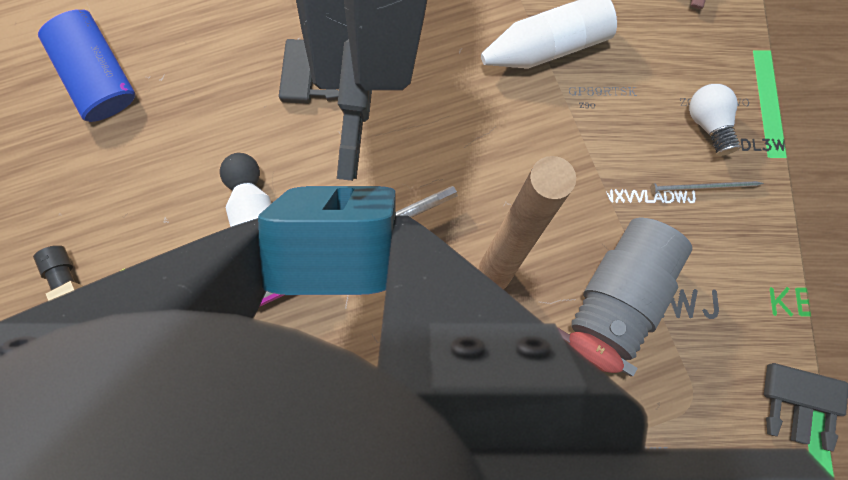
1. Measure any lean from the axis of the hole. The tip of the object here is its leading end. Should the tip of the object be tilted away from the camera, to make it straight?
Yes
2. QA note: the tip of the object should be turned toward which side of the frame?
Right
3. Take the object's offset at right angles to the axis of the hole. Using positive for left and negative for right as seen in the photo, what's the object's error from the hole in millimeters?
-2.1 mm
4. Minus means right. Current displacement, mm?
-2.1 mm
